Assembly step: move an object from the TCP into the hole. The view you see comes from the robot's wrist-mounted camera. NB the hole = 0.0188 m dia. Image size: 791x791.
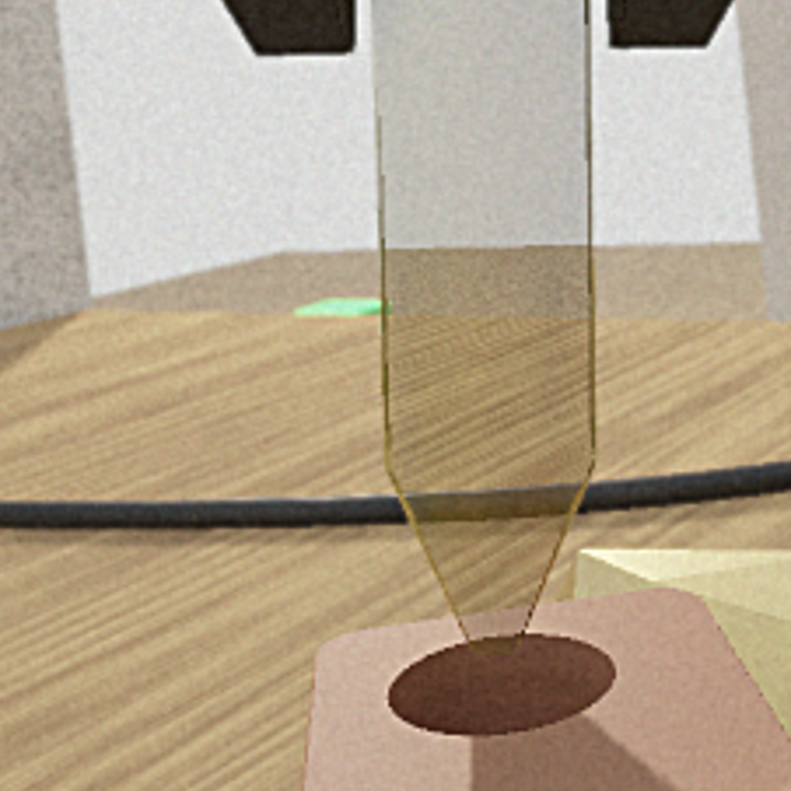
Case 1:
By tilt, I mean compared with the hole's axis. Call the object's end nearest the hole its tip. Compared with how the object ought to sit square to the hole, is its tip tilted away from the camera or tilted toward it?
Away from the camera
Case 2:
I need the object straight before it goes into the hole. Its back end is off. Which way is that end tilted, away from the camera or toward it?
Toward the camera.
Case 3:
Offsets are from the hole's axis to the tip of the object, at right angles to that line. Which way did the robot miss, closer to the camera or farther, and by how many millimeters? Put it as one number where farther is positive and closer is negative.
+4.2 mm
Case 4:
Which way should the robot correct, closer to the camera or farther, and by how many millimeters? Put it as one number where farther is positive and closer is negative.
-4.2 mm
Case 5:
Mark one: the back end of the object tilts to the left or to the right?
right
